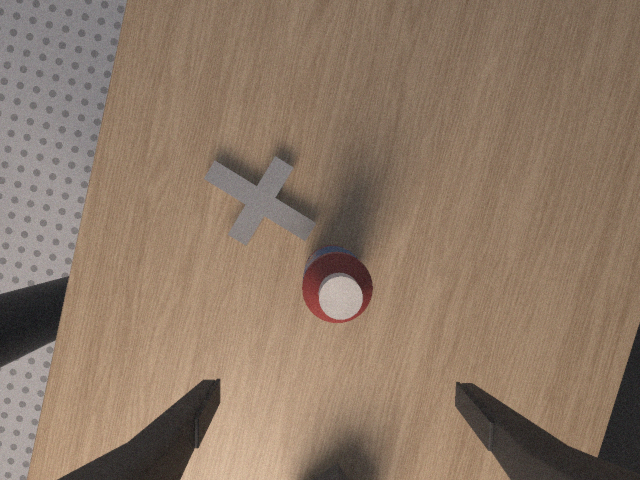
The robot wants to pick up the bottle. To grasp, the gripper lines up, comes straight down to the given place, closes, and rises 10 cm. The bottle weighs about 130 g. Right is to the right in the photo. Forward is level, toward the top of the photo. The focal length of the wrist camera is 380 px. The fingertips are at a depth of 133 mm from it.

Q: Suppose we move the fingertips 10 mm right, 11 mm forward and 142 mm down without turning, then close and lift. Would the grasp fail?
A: No.

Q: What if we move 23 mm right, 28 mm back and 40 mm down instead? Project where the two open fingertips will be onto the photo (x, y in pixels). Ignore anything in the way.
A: [293, 409] and [471, 411]

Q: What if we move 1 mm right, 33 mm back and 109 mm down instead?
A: [264, 361] and [391, 363]

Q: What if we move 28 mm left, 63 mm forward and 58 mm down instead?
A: [188, 209] and [356, 213]

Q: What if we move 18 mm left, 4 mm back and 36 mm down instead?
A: [198, 361] and [384, 364]

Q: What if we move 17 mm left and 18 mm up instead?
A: [149, 419] and [422, 422]

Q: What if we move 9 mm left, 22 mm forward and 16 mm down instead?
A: [205, 314] and [417, 318]

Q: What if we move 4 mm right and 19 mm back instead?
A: [234, 443] and [465, 445]
